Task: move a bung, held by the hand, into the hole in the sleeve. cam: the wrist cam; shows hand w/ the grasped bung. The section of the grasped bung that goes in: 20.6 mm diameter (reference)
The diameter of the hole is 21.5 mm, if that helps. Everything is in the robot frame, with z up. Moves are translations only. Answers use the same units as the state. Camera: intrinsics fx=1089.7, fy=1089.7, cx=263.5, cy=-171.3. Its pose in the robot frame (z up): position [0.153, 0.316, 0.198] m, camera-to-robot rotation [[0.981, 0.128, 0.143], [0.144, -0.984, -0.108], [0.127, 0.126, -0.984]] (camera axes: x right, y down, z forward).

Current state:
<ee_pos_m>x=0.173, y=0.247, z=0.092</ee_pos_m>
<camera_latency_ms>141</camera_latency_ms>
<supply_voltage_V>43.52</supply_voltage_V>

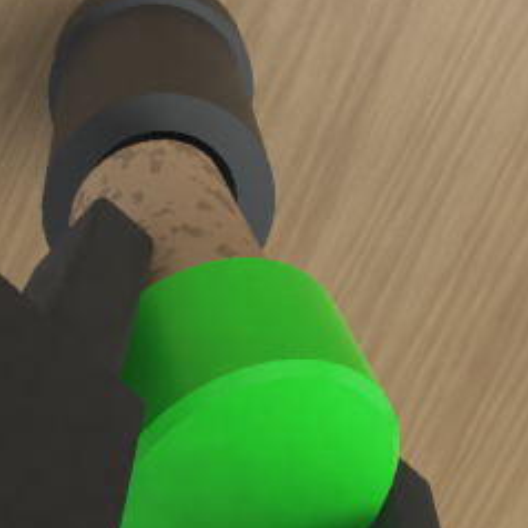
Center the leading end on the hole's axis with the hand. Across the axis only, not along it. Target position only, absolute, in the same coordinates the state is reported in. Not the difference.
x=0.176, y=0.241, z=0.092
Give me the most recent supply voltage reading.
43.52 V
